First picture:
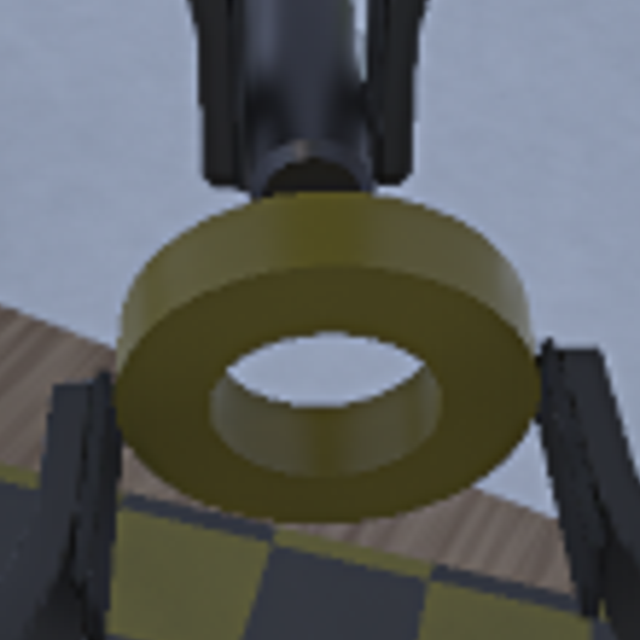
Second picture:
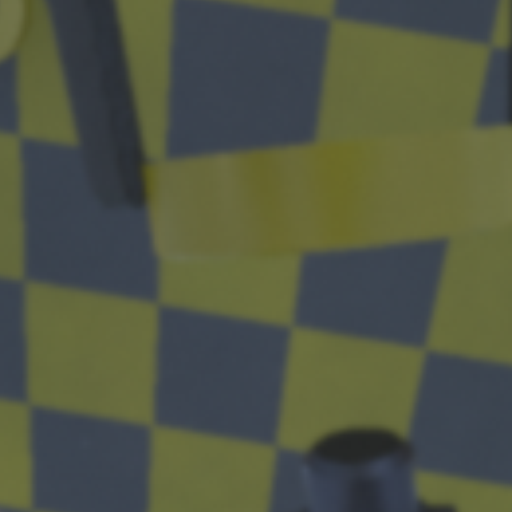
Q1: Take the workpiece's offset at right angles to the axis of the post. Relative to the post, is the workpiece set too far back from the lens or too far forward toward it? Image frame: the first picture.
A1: Too far forward toward the lens, 2.4 mm.
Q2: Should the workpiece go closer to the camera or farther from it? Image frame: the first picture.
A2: Farther
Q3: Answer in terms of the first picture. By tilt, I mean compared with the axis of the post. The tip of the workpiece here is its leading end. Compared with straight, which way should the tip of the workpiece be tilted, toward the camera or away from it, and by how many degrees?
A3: Away from the camera, 9.0°
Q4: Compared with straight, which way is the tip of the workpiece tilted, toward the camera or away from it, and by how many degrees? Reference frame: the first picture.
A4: Toward the camera, 9.0°
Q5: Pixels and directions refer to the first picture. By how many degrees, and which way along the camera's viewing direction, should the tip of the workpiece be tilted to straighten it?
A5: 9.0° away from the camera
